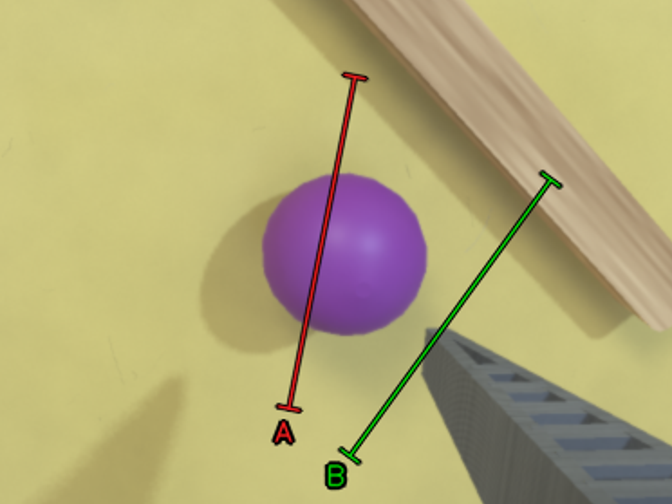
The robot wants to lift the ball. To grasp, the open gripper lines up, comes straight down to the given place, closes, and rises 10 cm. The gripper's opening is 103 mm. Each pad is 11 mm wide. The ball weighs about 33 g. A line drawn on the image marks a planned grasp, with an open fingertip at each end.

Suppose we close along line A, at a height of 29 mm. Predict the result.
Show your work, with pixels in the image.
Open fingertips: (288, 408) and (354, 76)
Way in: clear.
The fingers overlap it by 18 mm from their tips.
Width at the pads: 44 mm
Once gripped, the pads press on it about 15° from head-on.
Weight: about 33 g
Center of mass: (342, 253), 8 mm horizontally from the middle of where it's gripped
The pads can hold that.
Answer: It's held firmly, and lifts cleanly.
